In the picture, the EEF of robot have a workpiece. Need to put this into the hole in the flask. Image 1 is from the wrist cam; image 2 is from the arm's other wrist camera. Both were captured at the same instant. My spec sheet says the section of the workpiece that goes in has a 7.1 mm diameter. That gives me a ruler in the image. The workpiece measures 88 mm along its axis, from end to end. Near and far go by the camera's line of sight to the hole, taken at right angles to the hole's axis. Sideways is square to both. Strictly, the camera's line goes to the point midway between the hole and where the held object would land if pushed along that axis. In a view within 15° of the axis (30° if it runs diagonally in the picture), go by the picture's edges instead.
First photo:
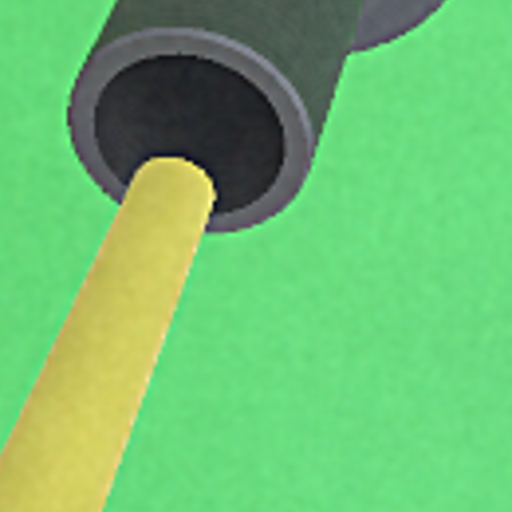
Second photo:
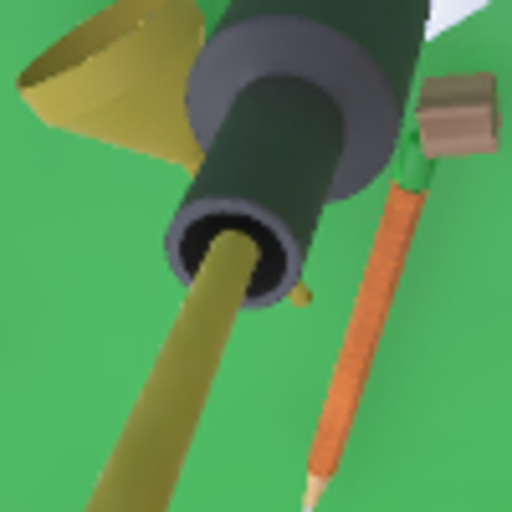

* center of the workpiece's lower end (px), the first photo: (173, 190)
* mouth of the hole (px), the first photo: (189, 136)
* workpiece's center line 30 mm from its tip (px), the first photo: (59, 463)
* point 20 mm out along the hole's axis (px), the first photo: (121, 300)
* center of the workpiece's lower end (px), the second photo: (234, 250)
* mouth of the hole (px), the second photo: (233, 256)
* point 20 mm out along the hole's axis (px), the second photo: (193, 351)
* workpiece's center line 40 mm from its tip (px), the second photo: (143, 470)
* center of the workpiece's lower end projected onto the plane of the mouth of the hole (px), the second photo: (239, 238)
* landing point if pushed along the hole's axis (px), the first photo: (182, 169)
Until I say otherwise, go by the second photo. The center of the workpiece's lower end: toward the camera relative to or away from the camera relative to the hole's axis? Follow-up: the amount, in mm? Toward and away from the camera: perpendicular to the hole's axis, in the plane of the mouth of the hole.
toward, 3 mm
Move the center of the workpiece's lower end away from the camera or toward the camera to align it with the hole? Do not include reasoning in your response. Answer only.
away
